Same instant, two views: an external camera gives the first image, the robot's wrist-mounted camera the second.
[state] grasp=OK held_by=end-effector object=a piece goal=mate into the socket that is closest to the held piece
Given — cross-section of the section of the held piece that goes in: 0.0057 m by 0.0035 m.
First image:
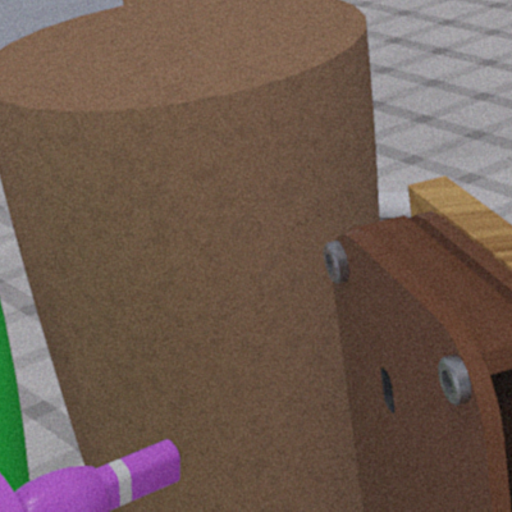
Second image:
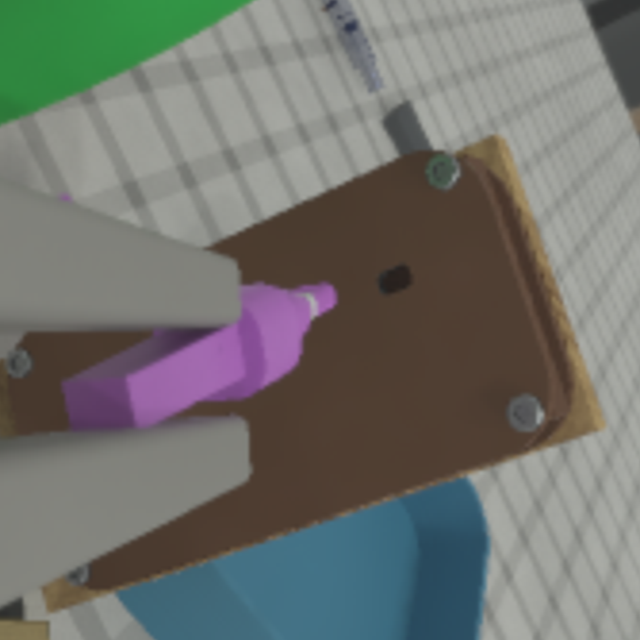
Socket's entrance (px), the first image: (387, 390)
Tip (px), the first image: (173, 459)
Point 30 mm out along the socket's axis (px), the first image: (171, 452)
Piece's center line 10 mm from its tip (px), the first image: (102, 489)
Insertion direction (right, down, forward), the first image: [0.93, -0.23, 0.28]
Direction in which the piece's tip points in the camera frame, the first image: [0.83, -0.29, 0.48]
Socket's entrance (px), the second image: (394, 280)
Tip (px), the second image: (317, 296)
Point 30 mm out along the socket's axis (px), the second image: (304, 273)
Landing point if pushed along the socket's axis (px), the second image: (407, 300)
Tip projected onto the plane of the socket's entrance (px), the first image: (397, 395)
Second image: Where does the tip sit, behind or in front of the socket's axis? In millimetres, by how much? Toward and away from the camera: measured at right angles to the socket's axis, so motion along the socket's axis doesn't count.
2.5 mm in front
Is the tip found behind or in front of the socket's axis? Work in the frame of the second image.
In front
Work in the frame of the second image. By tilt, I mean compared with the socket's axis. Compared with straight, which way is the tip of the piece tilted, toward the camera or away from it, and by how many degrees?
Away from the camera, 5.6°
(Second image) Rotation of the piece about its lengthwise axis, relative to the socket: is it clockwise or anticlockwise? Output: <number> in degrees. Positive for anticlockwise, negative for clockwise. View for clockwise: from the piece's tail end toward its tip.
-16.0
